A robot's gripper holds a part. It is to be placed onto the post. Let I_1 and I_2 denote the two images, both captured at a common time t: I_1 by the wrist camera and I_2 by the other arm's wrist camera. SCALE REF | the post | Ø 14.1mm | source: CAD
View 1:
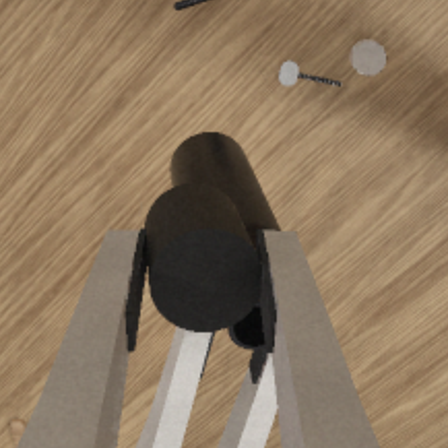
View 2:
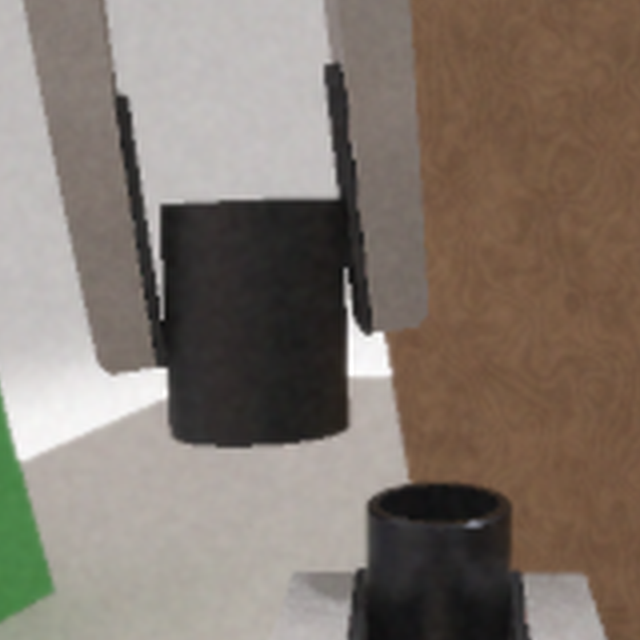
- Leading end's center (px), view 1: (192, 228)
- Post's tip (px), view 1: (257, 326)
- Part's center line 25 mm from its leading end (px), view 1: (206, 279)
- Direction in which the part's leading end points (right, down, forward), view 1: [-0.06, -0.46, 0.89]
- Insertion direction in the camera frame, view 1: [-0.05, -0.53, 0.84]
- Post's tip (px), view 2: (438, 502)
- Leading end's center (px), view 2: (259, 431)
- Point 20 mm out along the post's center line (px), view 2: (439, 296)
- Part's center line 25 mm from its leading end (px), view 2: (252, 210)
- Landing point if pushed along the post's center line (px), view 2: (260, 439)
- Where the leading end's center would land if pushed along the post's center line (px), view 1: (192, 226)

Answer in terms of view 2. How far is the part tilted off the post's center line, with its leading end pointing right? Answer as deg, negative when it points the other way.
0

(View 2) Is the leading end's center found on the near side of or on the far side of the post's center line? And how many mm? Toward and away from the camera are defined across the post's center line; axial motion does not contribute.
Far side, 25.0 mm

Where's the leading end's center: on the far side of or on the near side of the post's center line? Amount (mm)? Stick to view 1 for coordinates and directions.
Near side, 29.9 mm

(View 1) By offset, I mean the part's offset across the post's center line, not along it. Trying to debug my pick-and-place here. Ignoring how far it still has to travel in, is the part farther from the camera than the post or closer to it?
Closer
